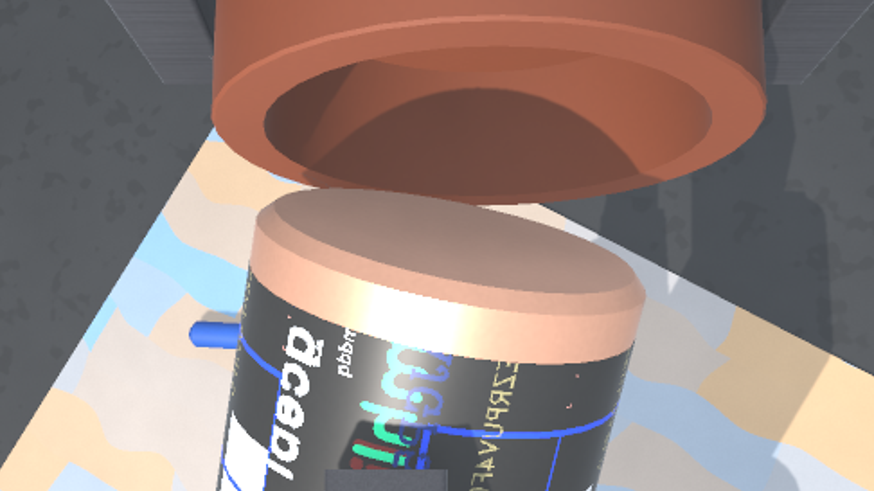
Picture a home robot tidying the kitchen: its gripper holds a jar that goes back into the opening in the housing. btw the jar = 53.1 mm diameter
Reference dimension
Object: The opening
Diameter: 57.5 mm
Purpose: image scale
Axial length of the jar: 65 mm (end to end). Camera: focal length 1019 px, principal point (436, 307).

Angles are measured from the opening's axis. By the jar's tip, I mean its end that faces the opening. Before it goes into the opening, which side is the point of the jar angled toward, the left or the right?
It's angled toward the right.

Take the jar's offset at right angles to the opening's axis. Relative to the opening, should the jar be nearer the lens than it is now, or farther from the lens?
Nearer

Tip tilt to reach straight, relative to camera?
25° away from the camera.

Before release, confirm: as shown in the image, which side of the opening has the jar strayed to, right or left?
Left

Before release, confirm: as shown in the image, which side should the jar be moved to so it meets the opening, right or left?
Right

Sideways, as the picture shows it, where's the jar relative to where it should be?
Too far left
